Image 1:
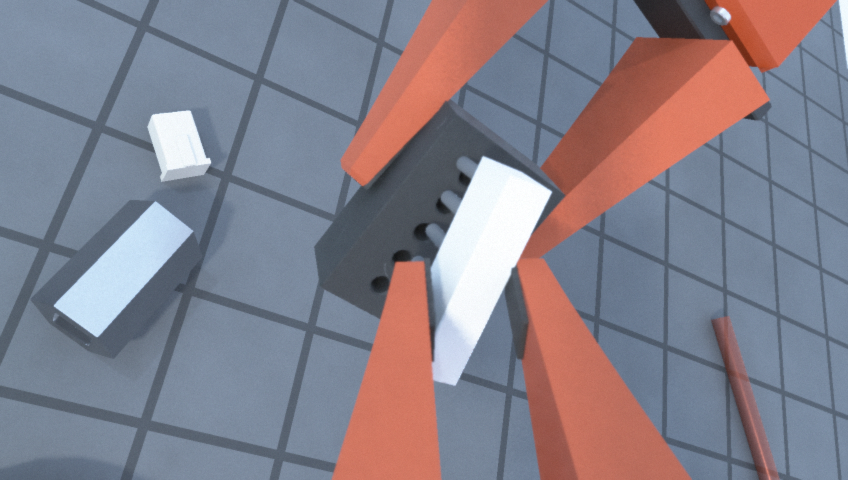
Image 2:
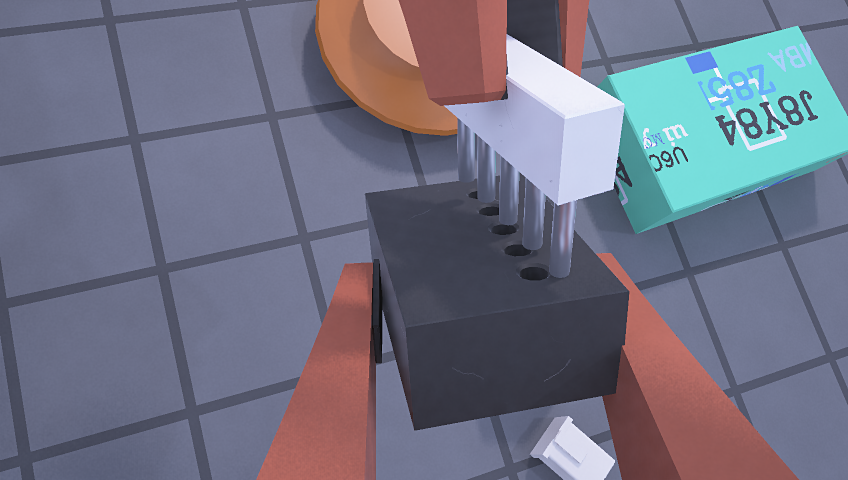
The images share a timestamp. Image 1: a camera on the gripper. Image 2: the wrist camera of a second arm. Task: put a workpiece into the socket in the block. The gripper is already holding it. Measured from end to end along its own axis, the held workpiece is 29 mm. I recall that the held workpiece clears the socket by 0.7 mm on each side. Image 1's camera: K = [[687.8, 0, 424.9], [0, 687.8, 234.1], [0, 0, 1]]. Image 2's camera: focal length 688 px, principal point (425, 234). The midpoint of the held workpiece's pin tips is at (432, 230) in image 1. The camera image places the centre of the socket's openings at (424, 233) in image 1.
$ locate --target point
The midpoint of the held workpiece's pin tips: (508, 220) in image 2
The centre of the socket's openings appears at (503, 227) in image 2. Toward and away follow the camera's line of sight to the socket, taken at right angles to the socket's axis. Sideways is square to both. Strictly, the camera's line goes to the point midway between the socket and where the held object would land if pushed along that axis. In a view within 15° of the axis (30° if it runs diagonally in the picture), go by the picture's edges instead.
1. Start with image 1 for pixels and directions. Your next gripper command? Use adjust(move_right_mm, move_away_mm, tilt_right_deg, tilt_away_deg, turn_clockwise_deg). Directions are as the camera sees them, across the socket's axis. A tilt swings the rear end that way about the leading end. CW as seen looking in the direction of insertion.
adjust(-1.9, 1.2, -7, 3, 12)
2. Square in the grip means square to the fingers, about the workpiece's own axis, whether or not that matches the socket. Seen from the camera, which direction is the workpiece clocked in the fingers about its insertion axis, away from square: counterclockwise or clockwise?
clockwise
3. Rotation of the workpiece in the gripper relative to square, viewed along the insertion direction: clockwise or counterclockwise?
Clockwise
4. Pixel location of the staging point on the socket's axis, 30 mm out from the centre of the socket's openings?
(458, 307)
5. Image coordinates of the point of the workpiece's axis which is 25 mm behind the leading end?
(474, 277)
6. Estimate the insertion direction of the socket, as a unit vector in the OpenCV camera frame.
[-0.21, -0.46, 0.86]
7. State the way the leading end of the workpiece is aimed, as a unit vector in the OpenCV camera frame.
[-0.30, -0.36, 0.88]
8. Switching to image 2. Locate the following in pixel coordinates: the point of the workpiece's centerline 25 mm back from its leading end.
(512, 82)
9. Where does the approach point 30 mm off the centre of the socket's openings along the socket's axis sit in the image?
(502, 56)
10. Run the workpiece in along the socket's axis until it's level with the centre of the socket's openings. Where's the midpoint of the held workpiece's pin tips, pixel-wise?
(508, 233)
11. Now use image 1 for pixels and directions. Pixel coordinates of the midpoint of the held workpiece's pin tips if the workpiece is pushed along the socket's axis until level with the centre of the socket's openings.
(430, 225)
